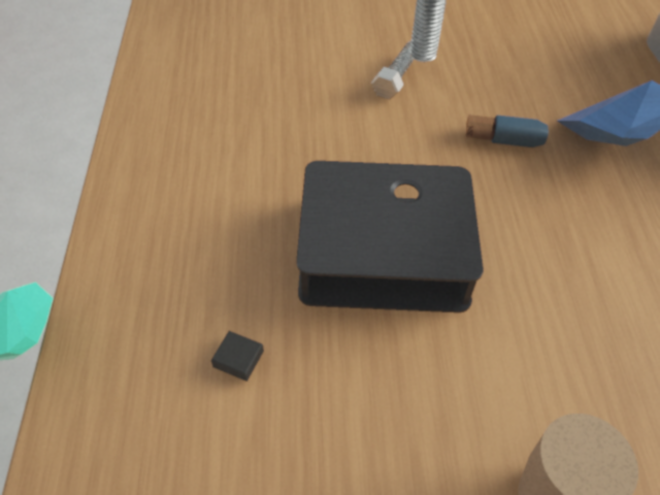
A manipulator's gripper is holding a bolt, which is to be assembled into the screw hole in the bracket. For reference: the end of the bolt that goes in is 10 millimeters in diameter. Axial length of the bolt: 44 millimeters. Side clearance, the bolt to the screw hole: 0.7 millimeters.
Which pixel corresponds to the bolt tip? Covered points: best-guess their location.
(422, 54)

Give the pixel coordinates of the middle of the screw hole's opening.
(406, 191)

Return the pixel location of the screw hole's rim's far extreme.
(408, 182)

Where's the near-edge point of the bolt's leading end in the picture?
(421, 62)

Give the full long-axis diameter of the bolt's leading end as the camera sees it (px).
27

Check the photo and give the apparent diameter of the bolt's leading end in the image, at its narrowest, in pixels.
16

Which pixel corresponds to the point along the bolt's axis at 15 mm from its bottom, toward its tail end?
(428, 17)

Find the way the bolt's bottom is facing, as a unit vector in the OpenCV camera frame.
[-0.01, 0.60, 0.80]

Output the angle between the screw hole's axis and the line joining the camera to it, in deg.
43

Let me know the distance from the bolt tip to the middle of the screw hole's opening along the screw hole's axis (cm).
7.94

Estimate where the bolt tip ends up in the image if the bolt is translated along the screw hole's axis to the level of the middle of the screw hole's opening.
(400, 199)

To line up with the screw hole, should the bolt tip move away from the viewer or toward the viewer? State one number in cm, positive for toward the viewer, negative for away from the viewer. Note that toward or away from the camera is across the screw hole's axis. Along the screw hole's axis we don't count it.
-0.59

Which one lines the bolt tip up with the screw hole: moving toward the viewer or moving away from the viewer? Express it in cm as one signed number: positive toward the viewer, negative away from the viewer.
-0.59

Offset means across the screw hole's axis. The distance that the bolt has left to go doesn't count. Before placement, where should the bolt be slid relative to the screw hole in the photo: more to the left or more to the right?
It should be slid more to the right.

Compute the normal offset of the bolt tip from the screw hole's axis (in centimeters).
0.64
